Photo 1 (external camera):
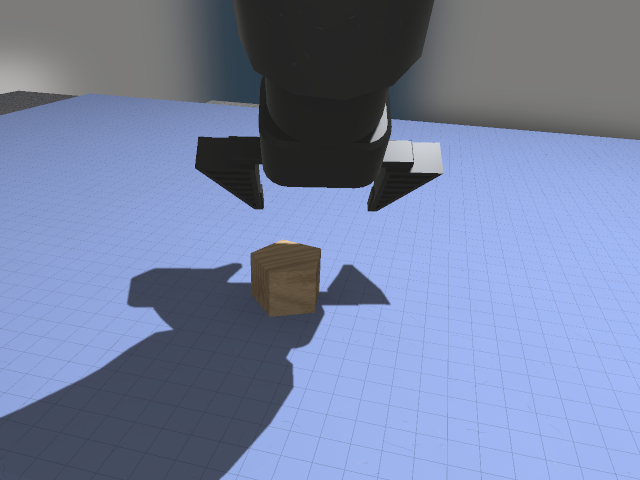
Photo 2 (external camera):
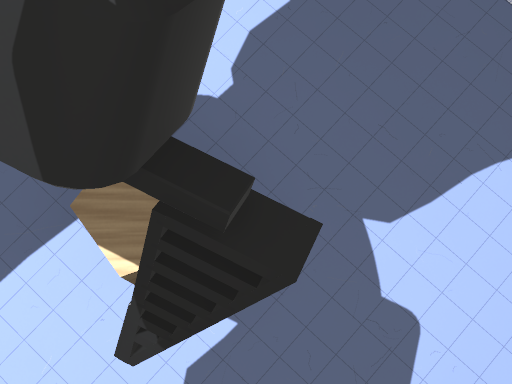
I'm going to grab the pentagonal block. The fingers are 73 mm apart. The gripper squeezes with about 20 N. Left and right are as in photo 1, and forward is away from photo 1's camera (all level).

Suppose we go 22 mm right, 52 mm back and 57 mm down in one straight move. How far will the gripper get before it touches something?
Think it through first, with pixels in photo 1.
Path of the gripper's tip: [315, 206] to [346, 317]
Height above the table: 50 mm to -8 mm
After 28 mm, a finger hits the pentagonal block at [271, 244].
Answer: About 28 mm
